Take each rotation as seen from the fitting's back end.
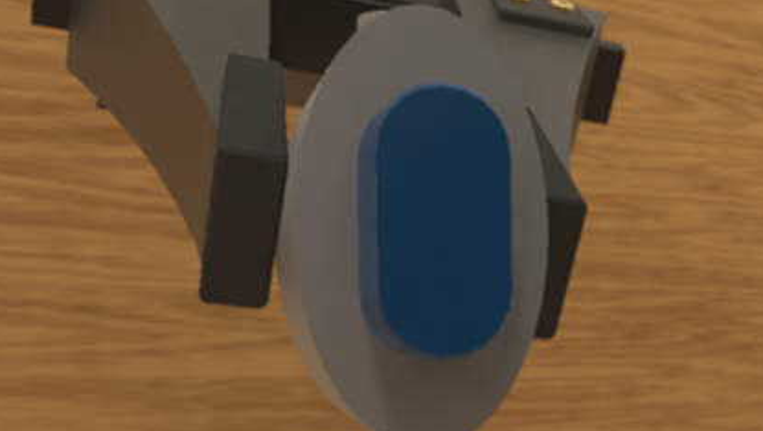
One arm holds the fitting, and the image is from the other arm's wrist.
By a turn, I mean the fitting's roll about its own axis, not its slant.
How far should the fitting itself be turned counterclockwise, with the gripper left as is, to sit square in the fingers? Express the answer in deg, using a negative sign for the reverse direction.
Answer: 7
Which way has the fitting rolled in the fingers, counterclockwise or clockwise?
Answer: Clockwise
